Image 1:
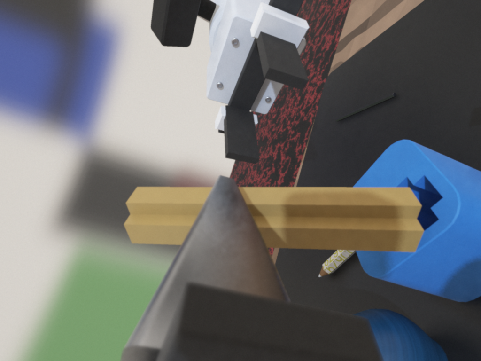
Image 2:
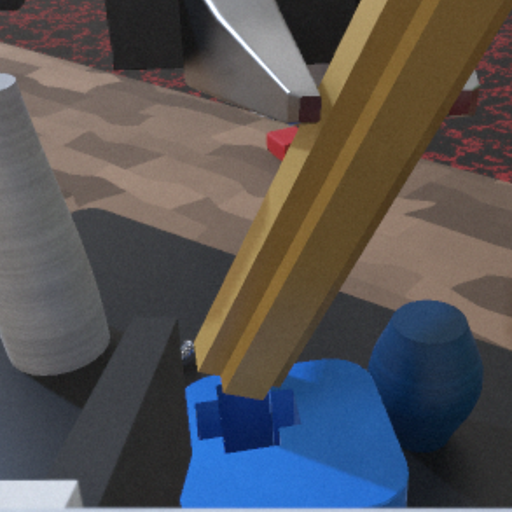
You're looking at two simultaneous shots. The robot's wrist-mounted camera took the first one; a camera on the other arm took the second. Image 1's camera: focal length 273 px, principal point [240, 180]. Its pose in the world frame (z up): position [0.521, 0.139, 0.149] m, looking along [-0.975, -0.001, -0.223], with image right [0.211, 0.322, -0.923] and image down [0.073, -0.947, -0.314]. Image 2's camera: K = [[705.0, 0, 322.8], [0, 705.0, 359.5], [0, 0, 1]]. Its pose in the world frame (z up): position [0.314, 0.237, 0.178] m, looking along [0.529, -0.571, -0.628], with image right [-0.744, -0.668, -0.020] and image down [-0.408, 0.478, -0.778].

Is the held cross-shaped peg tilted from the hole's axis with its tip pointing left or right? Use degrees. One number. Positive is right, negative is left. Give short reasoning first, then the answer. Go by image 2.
Tip at [237, 365]
50 mm back along its center line: [320, 212]
If it were straight, that would be at [215, 192]
The difference has a component of 102.5 px right
At about 4.42 px/mm, that's 102.5 / 4.42 = 23.2 mm
Its back end leans asin(23.2 / 50) = 28° that way, so its tip points left
=> -28
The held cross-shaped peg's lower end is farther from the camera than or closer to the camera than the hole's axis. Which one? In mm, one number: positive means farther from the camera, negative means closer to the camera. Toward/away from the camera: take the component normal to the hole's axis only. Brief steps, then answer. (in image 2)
Image 2: tip at [237, 365], hole at [247, 413]
Image 1: tip at [407, 219], hole at [408, 207]
Let g be the gap along the axis, d the offset away from image 2's camera, and s the offset to the right in image 2
s ≈ -1.1 mm
In image 2 it looks 13.1 mm out along the axis: 0.73 g + 0.68 d = 13.1
In image 1 it looks -1.1 mm out along the axis: 0.72 g - 0.6 d + 0.36 s = -1.1
Solving: g = 8.0 mm, d = 10.7 mm
=> 10.7
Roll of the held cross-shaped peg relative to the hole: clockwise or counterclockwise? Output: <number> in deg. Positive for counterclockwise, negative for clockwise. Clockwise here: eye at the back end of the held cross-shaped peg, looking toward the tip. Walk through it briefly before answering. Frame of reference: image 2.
Across its tip, its midline runs from [195, 357] to [276, 373]
Matched to the hole, that would run from [195, 355] to [276, 374]
So it's rolled about 3° counterclockwise
=> 3
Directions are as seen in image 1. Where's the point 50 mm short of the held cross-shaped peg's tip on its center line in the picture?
[278, 217]
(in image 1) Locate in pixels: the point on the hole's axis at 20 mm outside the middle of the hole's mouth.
[371, 193]
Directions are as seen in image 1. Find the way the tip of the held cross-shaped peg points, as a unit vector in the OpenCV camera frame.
[0.99, 0.00, -0.14]
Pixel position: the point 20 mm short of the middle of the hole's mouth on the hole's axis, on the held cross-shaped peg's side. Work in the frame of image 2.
[240, 354]
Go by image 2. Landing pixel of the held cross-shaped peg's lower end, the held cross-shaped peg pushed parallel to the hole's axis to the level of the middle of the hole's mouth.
[240, 387]
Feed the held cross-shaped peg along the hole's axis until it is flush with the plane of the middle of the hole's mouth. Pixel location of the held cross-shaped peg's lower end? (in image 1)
[422, 225]
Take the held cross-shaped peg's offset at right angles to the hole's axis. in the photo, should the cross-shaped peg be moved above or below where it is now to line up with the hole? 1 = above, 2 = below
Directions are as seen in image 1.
1
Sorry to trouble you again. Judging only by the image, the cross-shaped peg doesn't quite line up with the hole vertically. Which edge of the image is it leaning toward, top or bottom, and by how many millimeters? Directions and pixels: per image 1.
Bottom, 4.9 mm
